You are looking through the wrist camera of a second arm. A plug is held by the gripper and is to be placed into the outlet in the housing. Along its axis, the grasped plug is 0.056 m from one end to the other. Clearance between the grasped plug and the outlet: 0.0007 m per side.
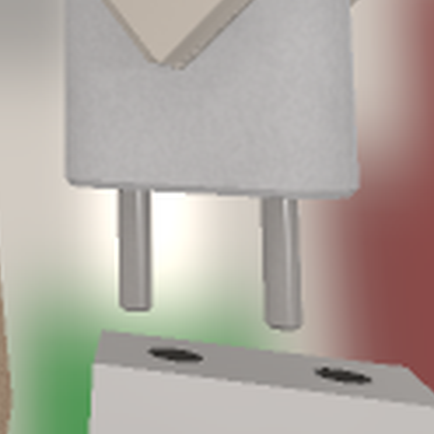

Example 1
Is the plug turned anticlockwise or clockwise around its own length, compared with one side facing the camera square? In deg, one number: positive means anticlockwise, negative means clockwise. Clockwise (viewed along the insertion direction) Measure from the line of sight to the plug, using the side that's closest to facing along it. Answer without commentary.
-19.3

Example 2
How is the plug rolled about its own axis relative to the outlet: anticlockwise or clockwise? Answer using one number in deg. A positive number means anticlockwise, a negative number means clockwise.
-22.1

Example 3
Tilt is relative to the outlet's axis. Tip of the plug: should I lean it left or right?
Left.

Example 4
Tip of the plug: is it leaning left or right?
Right.

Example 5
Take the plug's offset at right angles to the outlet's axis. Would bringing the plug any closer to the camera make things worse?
No

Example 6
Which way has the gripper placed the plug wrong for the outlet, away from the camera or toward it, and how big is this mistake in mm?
Away from the camera, 5.4 mm.

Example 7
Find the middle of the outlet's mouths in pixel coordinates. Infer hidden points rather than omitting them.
[257, 365]

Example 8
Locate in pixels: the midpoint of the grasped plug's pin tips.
[206, 317]

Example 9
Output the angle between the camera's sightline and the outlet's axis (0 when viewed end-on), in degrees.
78.0

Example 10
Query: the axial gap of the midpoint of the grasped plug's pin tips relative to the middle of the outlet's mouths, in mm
3.6

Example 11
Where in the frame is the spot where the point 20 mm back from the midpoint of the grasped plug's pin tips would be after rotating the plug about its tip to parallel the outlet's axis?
[214, 154]

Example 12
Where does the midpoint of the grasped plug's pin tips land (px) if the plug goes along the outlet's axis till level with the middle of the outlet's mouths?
[205, 347]
